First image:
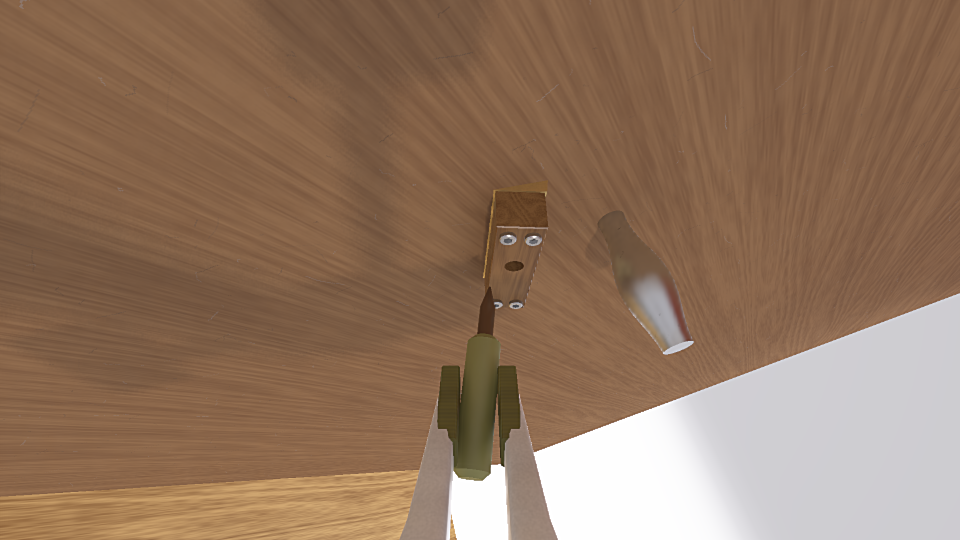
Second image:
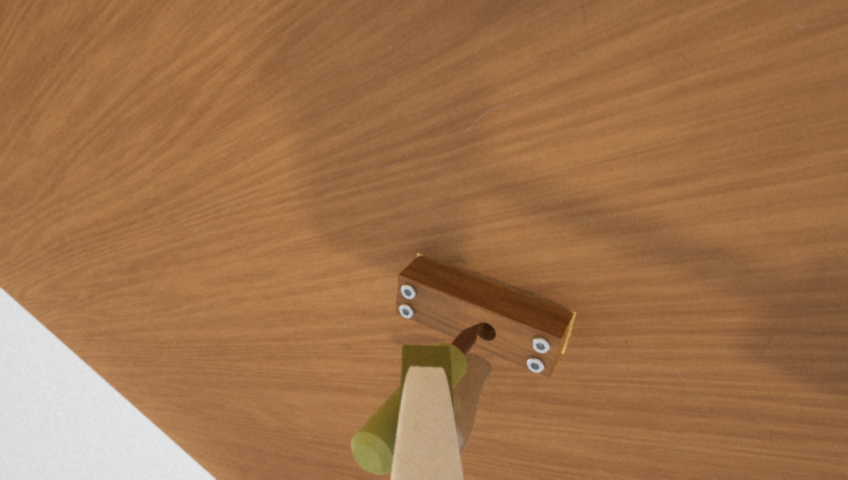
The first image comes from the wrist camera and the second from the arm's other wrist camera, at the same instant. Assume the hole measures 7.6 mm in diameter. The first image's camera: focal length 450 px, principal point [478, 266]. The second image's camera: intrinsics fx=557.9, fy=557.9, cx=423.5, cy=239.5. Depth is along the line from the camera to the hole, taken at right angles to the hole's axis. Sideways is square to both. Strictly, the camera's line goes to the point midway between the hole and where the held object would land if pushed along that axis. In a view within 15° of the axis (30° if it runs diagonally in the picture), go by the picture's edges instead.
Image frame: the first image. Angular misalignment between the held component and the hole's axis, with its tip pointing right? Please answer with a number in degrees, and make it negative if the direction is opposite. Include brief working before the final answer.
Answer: Tip at [489, 287]
50 mm back along its center line: [476, 423]
If it were straight, that would be at [491, 424]
The difference has a component of 15.5 px left
At about 3.13 px/mm, that's 15.5 / 3.13 = 5.0 mm
Its back end leans asin(5.0 / 50) = 6° that way, so its tip points right
Answer: 6
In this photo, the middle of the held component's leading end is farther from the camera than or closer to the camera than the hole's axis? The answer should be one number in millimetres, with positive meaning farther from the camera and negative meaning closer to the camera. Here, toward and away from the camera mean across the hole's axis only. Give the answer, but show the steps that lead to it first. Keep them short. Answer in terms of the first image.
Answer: The first image: tip at [489, 287], hole at [514, 266]
The second image: tip at [478, 324], hole at [485, 331]
Let g be the gap along the axis, d the offset away from the first image's camera, and s the offset to the right in the first image
s ≈ -9.6 mm
In the first image it looks 7.4 mm out along the axis: 0.85 g + 0.53 d + 0.02 s = 7.4
In the second image it looks -3.2 mm across the axis (right is positive): -0.92 d + 0.4 s = -3.2
Solving: g = 9.4 mm, d = -0.7 mm
Answer: -0.7
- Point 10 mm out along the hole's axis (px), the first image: [515, 288]
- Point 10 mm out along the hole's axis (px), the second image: [474, 348]
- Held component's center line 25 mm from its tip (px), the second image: [445, 364]
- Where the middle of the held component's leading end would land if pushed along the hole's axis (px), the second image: [489, 309]
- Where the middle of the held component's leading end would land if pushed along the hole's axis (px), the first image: [489, 266]
